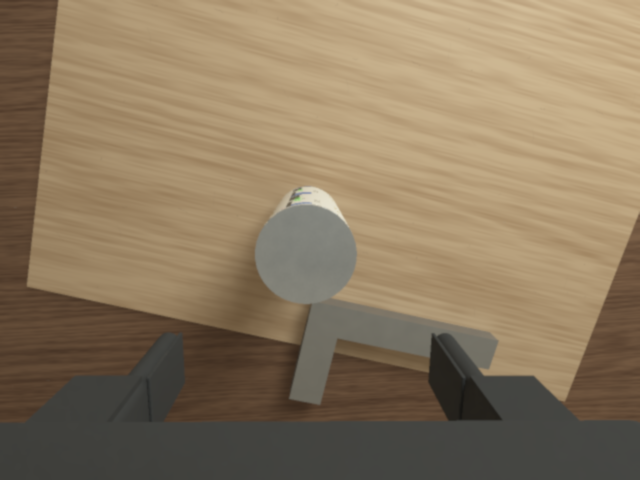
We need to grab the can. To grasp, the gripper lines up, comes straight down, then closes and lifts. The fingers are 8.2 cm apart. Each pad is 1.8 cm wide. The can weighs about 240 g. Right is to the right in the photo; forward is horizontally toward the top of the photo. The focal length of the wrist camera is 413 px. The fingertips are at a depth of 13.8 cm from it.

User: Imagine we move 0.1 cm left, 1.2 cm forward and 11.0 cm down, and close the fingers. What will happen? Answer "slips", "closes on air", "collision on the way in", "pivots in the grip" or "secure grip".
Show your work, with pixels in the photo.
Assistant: Open fingertips: [237, 249] and [376, 250]
Their height above the table: 10.6 cm
Way in: clear.
The fingers overlap it by 2.8 cm from their tips.
Width at the pads: 5.2 cm
Once gripped, the pads press on it head-on.
Weight: about 240 g
Center of mass: [306, 232], 0.3 cm horizontally from the middle of where it's gripped
The pads can hold that.
Answer: secure grip

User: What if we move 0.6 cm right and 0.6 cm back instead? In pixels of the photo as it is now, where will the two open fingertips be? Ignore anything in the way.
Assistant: [202, 375] and [445, 375]

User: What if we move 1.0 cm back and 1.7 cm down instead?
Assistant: [199, 359] and [415, 359]

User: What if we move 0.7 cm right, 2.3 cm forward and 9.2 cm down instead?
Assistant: [244, 237] and [395, 238]

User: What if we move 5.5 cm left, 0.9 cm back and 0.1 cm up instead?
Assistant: [17, 385] and [266, 385]
